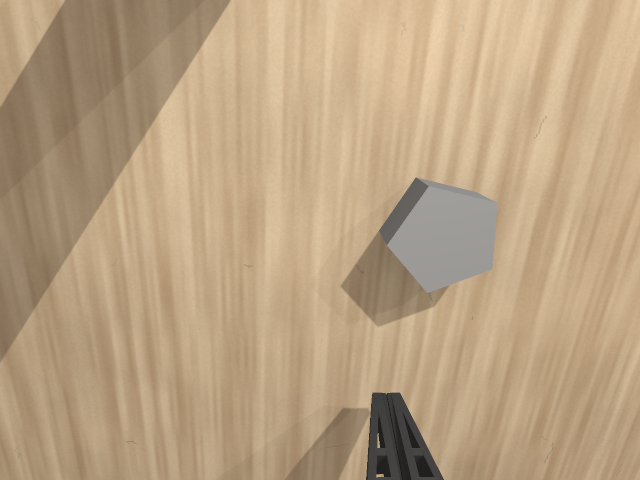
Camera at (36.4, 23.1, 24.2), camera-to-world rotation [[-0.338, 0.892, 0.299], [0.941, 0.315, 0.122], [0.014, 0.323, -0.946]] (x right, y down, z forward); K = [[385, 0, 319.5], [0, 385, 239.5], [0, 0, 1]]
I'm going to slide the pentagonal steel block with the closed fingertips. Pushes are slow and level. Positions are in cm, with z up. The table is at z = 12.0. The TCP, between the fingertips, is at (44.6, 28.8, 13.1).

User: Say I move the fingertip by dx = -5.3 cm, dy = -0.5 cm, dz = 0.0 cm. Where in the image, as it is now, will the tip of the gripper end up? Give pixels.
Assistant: (436, 261)

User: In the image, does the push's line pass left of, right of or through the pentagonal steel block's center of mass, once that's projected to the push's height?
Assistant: Through it

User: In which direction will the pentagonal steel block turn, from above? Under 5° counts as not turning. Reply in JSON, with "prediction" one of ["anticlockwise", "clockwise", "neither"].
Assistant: {"prediction": "neither"}

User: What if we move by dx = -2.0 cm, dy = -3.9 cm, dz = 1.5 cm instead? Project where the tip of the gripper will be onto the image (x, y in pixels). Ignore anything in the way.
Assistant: (299, 345)

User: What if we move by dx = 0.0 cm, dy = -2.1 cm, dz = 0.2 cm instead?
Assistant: (329, 384)

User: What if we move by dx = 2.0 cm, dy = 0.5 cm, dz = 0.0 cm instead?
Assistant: (376, 441)
